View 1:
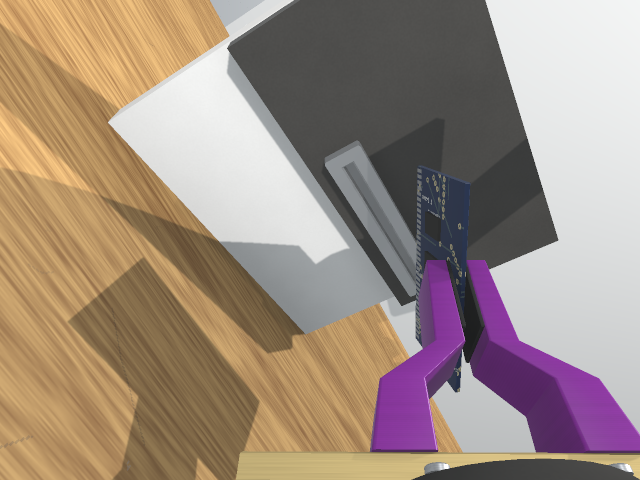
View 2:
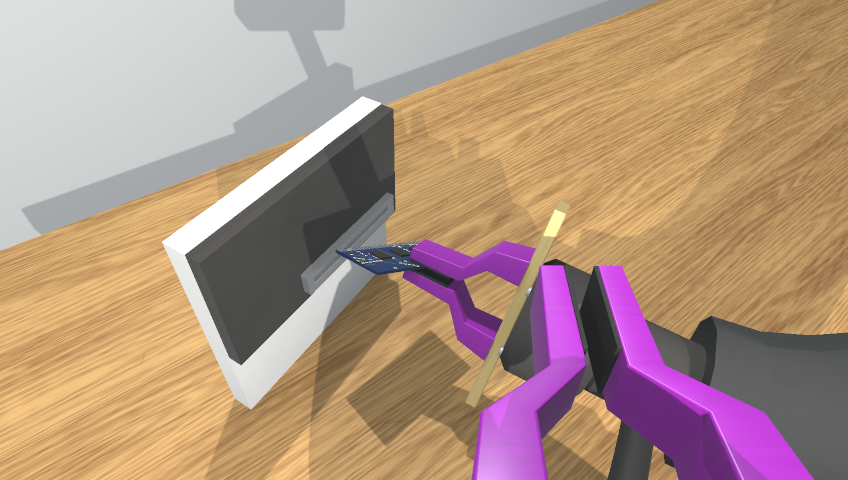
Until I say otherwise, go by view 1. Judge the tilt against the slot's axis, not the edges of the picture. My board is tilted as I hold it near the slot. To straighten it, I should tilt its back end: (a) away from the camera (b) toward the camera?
a
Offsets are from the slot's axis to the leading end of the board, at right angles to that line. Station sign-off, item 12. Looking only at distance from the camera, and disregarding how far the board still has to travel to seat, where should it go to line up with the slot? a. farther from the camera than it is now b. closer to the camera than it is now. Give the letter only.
a
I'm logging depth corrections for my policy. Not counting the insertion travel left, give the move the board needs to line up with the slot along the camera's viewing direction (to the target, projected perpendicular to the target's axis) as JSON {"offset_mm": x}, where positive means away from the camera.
{"offset_mm": 1}
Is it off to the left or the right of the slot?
right
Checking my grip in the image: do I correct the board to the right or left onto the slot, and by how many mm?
Left, 8 mm
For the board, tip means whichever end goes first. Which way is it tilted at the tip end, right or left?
left
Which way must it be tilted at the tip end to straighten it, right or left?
right
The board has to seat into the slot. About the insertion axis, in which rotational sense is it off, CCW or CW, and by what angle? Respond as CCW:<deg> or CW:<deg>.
CW:29
